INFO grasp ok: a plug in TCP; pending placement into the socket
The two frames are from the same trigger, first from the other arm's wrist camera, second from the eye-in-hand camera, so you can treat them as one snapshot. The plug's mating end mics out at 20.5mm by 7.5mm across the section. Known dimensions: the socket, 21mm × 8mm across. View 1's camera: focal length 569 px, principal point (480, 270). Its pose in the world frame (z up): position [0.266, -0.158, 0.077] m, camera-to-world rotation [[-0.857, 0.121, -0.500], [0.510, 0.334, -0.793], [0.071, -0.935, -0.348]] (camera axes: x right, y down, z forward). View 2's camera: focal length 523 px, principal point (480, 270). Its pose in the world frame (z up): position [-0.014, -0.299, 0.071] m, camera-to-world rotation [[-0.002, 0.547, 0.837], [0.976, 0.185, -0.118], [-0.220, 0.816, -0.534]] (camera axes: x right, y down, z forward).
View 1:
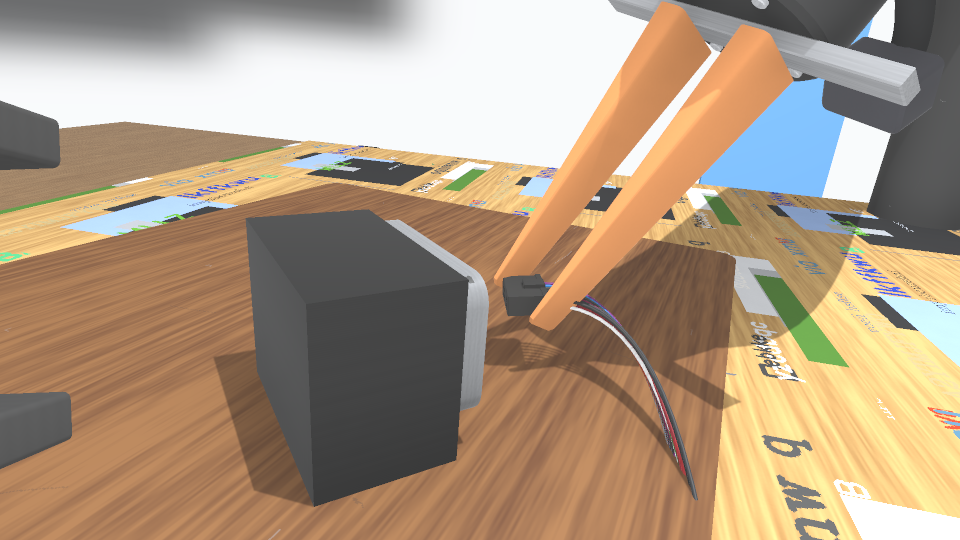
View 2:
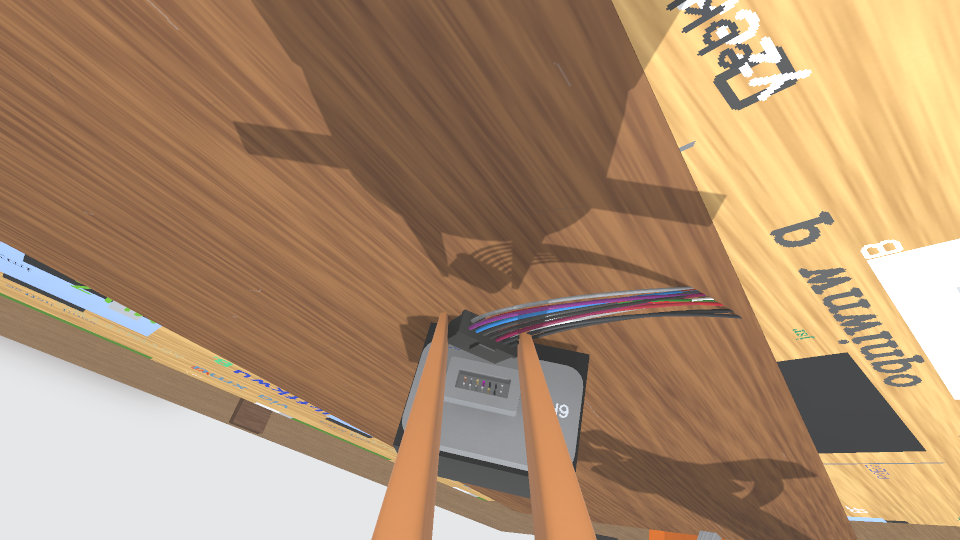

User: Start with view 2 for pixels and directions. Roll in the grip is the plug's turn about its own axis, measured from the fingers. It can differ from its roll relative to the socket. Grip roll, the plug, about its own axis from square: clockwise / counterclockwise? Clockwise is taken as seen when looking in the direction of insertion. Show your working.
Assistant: Across its leading end, its midline runs from (446, 331) to (497, 354)
Square in the fingers, that would run from (444, 340) to (498, 346)
So it's rolled about 17° clockwise
So: clockwise
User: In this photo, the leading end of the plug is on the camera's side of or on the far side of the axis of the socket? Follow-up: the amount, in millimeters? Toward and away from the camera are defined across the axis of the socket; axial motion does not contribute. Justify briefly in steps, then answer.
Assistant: View 2: leading end at (472, 343), socket at (483, 383)
View 1: leading end at (504, 295), socket at (439, 307)
Let g be the gap along the axis, d the offset away from view 2's camera, and s the offset to the right in view 2
s ≈ -4.0 mm
In view 2 it looks 13.5 mm out along the axis: 0.36 g + 0.93 d + 0.02 s = 13.5
In view 1 it looks 24.9 mm out along the axis: 0.9 g - 0.28 d + 0.33 s = 24.9
Solving: g = 30.1 mm, d = 3.0 mm
So: 3.0 mm to the far side
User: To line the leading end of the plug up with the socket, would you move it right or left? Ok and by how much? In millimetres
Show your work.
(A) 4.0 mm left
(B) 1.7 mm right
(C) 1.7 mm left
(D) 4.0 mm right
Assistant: Leading end at (472, 343), socket at (483, 383)
Gap along the axis ≈ 29.9 mm
Pushed straight in, it lands at (472, 375)
Its miss has a component of 10.2 px left
Scale that way ≈ 2.54 px/mm
Offset = 10.2 / 2.54 = 4.0 mm
So: D
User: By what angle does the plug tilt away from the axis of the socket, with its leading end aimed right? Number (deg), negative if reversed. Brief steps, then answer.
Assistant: Leading end at (472, 343)
10 mm back along its center line: (484, 336)
If it were straight, that would be at (471, 330)
The difference has a component of 13.1 px right
At about 3.01 px/mm, that's 13.1 / 3.01 = 4.4 mm
Its tail end leans asin(4.4 / 10) = 26° that way, so its leading end points left
So: -26
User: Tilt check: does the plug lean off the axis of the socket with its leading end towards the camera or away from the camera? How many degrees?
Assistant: 12 degrees away
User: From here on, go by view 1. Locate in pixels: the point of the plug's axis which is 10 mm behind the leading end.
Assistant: (531, 294)
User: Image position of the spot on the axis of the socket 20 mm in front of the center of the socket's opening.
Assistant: (489, 298)
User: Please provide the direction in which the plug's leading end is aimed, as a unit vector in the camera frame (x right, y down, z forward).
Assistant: [-1.00, 0.03, -0.04]
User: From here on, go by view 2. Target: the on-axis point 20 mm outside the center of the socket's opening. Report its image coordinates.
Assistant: (483, 362)
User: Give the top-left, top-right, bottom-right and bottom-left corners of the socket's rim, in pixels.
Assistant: (459, 368), (511, 379), (507, 398), (454, 387)
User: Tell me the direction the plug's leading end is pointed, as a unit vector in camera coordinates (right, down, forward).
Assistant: [-0.44, 0.33, 0.84]
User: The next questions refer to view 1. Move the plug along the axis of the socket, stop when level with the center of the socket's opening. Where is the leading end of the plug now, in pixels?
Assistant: (432, 307)
